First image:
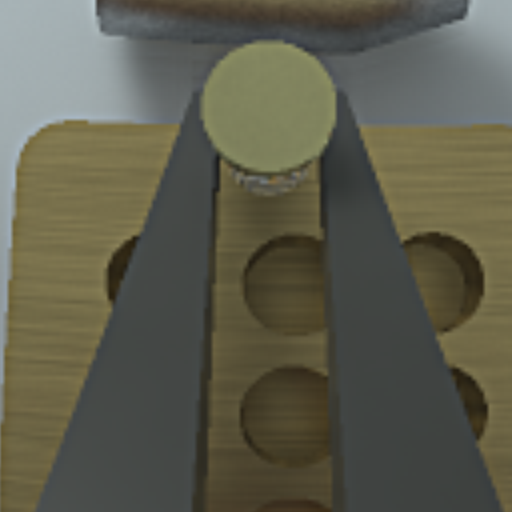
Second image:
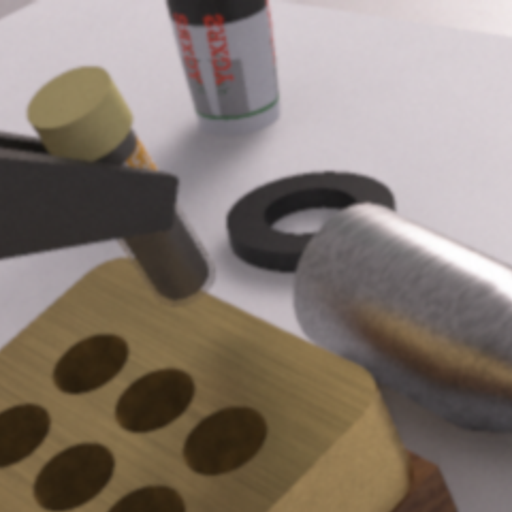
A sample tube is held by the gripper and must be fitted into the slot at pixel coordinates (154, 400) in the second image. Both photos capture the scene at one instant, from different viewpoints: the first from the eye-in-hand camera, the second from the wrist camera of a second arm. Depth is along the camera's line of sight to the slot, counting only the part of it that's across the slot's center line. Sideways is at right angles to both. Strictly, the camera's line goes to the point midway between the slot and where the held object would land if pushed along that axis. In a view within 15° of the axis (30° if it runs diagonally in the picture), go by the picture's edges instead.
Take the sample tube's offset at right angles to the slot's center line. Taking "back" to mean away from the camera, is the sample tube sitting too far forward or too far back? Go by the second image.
too far back

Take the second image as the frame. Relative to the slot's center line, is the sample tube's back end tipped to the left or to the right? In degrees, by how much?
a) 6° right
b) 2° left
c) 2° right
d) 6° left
b

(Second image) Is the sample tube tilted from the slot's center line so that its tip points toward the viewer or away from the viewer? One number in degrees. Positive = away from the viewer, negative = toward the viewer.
1
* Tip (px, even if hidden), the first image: [269, 154]
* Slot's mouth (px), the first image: [295, 285]
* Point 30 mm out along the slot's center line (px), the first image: [301, 267]
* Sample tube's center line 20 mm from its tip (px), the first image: [269, 131]
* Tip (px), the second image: [187, 284]
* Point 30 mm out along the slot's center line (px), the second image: [65, 260]
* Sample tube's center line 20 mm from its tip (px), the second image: [127, 190]
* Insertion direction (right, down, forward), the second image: [0.27, 0.61, 0.75]
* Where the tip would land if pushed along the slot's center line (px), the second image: [211, 326]
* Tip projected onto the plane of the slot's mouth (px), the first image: [269, 166]

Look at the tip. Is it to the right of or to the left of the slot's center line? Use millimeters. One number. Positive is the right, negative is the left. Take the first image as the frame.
-3.4

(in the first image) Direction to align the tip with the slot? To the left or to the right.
Right
